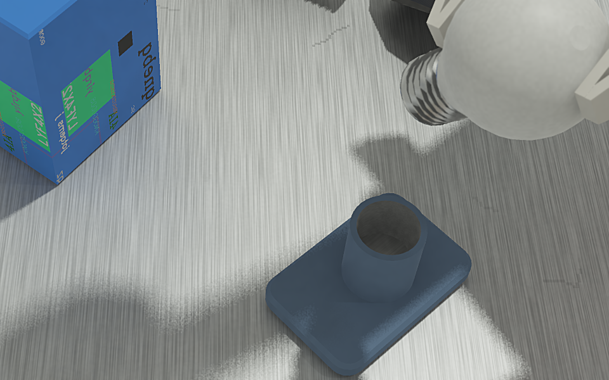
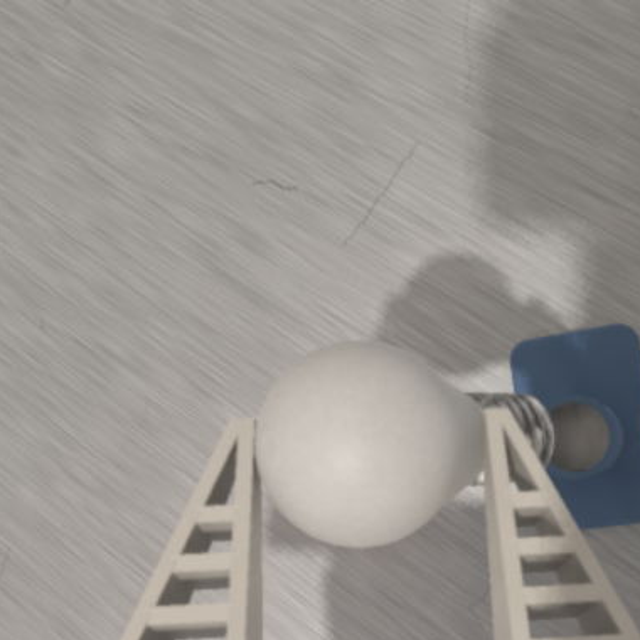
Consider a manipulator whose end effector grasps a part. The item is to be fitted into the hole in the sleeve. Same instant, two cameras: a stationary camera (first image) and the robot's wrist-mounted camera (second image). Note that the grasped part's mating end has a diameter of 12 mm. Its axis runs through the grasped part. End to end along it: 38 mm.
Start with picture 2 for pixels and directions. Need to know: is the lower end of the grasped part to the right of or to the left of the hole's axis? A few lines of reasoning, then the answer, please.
Leading end at [523, 437], hole at [573, 437]
Gap along the axis ≈ 42.0 mm
Pushed straight in, it lands at [566, 438]
Its miss has a component of 7.3 px to the left
Scale that way ≈ 5.6 px/mm
Offset = 7.3 / 5.6 = 1.3 mm
So: left
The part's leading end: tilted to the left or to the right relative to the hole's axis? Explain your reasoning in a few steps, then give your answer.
Leading end at [523, 437]
30 mm back along its center line: [331, 444]
If it were straight, that would be at [467, 436]
The difference has a component of 152.3 px to the left
At about 9.05 px/mm, that's 152.3 / 9.05 = 16.8 mm
Its back end leans asin(16.8 / 30) = 34° that way, so its leading end points to the right
So: right
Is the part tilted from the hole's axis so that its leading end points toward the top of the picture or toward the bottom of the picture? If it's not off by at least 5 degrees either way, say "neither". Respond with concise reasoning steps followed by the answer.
Leading end at [523, 437]
30 mm back along its center line: [331, 444]
If it were straight, that would be at [467, 436]
The difference has a component of 8.1 px toward the bottom of the picture
At about 9.58 px/mm, that's 8.1 / 9.58 = 0.8 mm
Its back end leans asin(0.8 / 30) = 2° that way, so its leading end points toward the top of the picture
So: neither
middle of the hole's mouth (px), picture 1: [388, 227]
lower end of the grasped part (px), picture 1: [430, 90]
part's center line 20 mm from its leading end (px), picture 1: [501, 65]
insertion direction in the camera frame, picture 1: [-0.07, 0.57, 0.82]
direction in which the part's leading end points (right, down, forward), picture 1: [-0.41, 0.10, 0.91]
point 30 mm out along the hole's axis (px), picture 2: [547, 436]
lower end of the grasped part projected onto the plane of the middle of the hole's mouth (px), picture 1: [393, 231]
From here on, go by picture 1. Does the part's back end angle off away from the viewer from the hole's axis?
no
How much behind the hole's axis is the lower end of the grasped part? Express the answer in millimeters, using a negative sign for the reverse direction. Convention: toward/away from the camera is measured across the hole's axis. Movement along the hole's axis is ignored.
-0.7
